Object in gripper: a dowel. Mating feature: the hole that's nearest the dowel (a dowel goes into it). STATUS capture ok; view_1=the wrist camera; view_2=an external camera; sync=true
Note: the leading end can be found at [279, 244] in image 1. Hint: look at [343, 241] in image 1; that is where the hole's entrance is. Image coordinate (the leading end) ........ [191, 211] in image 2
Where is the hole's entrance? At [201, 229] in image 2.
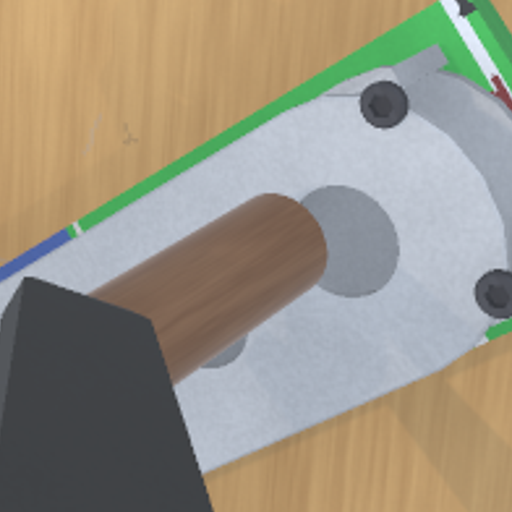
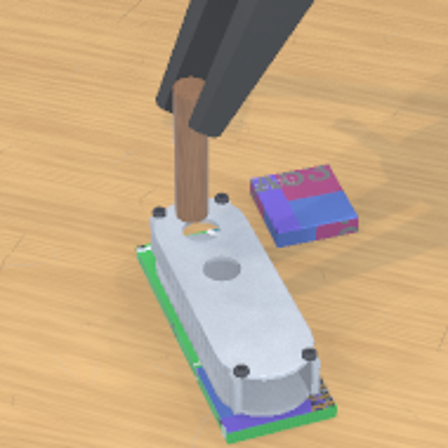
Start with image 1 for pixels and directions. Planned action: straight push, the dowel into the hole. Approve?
Not yet. Tilt the dowel's back end 3° right and 2° up in the image, pivoting on its leading end. Shift the dowel 0.4 cm right and 0.2 cm down in the image. Then push it straight in.
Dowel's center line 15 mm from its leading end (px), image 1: [214, 285]
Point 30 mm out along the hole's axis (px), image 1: [234, 320]
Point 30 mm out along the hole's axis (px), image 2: [199, 166]
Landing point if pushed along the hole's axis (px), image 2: [192, 234]
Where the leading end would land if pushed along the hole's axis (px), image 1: [316, 219]
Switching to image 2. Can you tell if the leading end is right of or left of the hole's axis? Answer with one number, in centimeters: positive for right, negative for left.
-0.3
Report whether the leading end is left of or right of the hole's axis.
Left
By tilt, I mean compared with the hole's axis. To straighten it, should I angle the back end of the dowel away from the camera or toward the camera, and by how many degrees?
Away from the camera, 4 degrees
